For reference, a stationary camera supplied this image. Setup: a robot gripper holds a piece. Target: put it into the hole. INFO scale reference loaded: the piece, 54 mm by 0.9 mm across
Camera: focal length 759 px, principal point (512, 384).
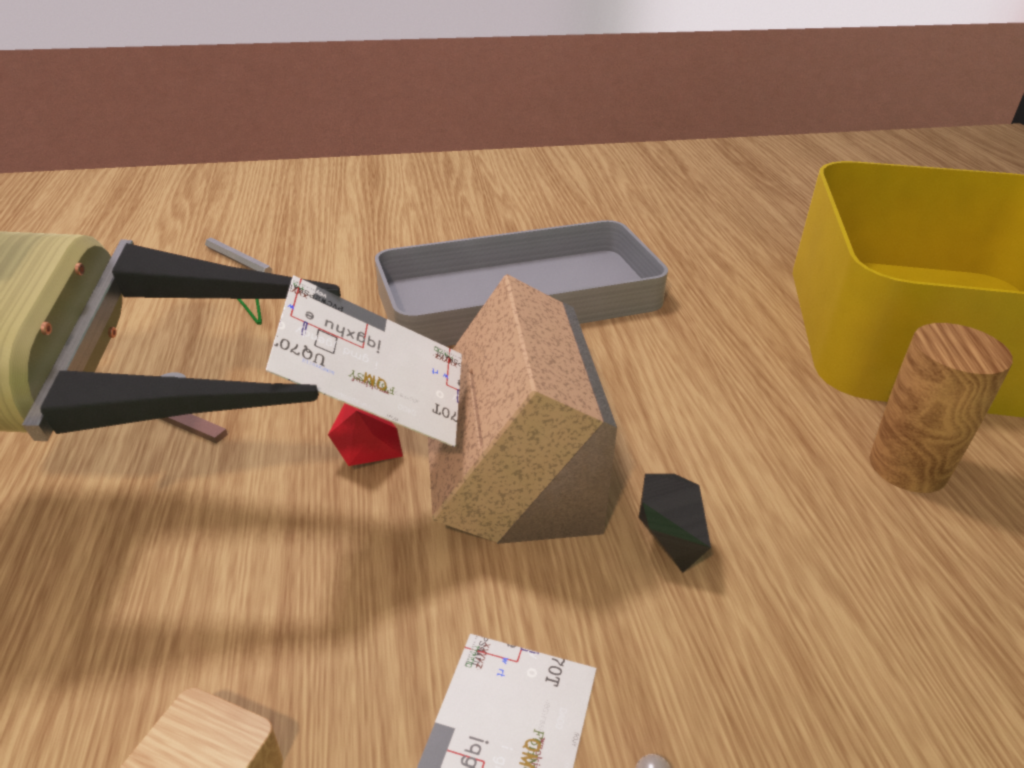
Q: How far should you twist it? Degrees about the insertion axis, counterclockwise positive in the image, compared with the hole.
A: +14.8
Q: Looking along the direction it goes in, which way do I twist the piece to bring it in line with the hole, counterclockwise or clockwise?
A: Twist it 14.8° counterclockwise.
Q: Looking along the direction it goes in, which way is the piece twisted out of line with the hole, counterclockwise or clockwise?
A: It's twisted 14.8° clockwise out of line.
